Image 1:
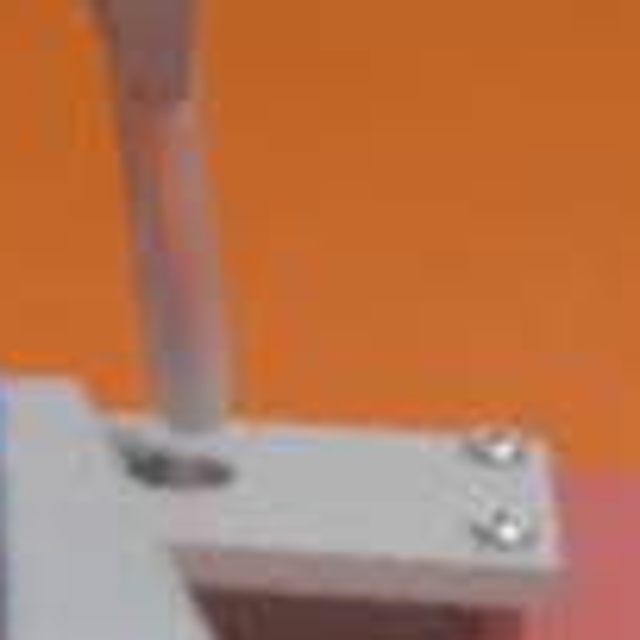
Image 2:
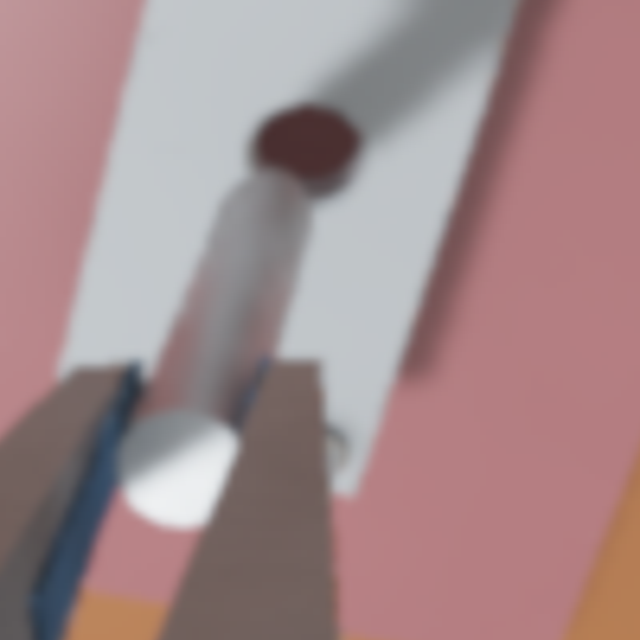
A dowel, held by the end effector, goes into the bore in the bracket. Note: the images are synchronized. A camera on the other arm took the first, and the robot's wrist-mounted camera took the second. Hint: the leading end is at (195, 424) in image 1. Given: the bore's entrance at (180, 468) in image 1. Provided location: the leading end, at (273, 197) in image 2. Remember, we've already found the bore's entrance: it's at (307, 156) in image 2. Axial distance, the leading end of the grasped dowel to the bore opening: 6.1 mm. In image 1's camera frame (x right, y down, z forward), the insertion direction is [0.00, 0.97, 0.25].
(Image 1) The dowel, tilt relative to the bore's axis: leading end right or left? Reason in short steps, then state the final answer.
Leading end at (195, 424)
30 mm back along its center line: (162, 156)
If it were straight, that would be at (204, 143)
The difference has a component of 40.9 px left
At about 10.11 px/mm, that's 40.9 / 10.11 = 4.0 mm
Its rear end leans asin(4.0 / 30) = 8° that way, so its leading end points right
Answer: right
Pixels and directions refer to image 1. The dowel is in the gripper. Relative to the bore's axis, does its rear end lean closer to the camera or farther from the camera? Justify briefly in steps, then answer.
If it were straight, the dowel would be seen about 68° from end-on
It's seen about 62° from end-on
Its rear end leans 68 - 62 = 6° closer to the camera, so its leading end points farther from the camera
Answer: closer
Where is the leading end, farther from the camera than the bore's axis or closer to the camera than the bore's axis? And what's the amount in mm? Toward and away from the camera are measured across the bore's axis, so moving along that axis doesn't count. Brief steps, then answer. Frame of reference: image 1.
Image 1: leading end at (195, 424), bore at (180, 468)
Image 2: leading end at (273, 197), bore at (307, 156)
Let g be the gap along the axis, d the offset away from image 1's camera, and s the offset to the right in image 1
s ≈ 1.4 mm
In image 1 it looks 4.6 mm out along the axis: 0.92 g + 0.38 d = 4.6
In image 2 it looks -2.9 mm across the axis (right is positive): 0.99 d - 0.16 s = -2.9
Solving: g = 6.1 mm, d = -2.7 mm
Answer: 2.7 mm closer
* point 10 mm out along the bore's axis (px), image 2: (305, 211)
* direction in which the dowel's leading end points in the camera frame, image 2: [0.01, -0.33, 0.94]
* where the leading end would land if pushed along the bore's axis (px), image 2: (275, 164)
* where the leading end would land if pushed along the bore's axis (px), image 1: (194, 479)
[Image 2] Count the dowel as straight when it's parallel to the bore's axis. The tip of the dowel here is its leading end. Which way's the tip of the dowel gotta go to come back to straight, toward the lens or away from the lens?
Toward
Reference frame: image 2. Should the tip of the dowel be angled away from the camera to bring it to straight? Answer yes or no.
no
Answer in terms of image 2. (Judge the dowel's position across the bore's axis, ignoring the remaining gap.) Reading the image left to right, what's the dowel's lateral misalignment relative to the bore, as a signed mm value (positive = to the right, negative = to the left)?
-2.9 mm
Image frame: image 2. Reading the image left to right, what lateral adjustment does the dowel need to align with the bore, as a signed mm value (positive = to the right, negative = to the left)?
+2.9 mm
